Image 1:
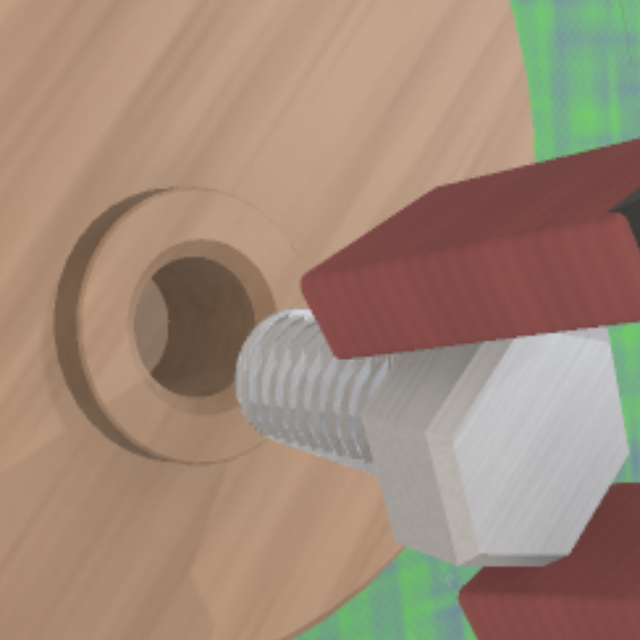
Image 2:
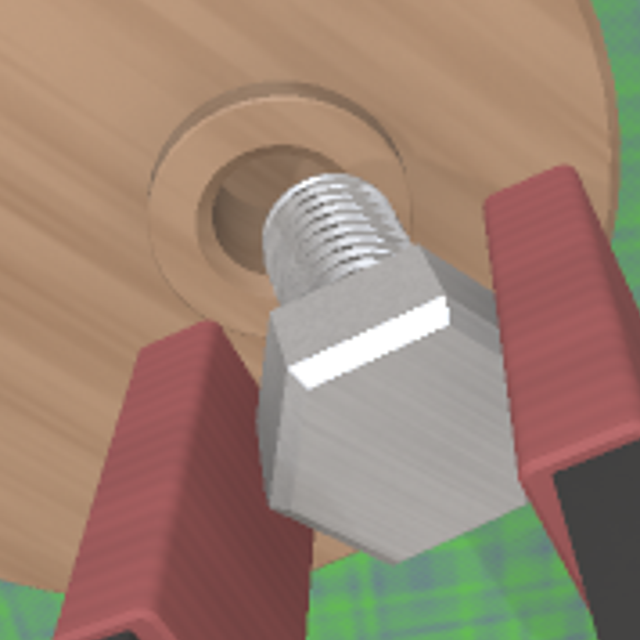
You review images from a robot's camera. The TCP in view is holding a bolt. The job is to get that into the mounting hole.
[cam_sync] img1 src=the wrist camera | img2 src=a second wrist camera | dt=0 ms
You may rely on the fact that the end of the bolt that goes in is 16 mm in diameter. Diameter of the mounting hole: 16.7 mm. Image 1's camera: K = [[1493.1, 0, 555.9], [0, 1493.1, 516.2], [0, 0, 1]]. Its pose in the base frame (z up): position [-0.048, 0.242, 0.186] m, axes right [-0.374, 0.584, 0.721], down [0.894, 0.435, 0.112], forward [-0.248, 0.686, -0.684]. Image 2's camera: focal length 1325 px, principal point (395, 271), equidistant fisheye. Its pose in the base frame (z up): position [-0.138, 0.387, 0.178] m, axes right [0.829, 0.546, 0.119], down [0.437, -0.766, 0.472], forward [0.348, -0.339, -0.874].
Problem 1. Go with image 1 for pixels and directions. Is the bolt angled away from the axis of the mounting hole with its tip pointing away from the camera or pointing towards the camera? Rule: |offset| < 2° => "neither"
neither

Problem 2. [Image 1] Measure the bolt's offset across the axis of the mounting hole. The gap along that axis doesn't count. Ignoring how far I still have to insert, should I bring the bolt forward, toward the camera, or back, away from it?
I should bring it forward.

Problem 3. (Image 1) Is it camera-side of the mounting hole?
No.

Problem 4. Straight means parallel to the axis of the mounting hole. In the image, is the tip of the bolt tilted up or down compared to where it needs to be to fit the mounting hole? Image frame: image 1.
up

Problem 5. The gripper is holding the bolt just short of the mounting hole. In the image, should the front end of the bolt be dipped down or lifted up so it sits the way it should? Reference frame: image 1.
down
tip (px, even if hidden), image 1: (289, 374)
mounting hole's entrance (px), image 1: (206, 328)
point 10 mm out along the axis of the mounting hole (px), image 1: (255, 330)
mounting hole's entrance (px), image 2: (280, 223)
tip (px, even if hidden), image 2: (328, 234)
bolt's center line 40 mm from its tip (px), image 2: (416, 437)
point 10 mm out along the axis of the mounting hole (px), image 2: (284, 262)
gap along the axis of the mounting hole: 10.9 mm
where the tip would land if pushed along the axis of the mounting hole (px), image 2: (321, 193)
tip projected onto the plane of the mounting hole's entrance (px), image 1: (234, 369)
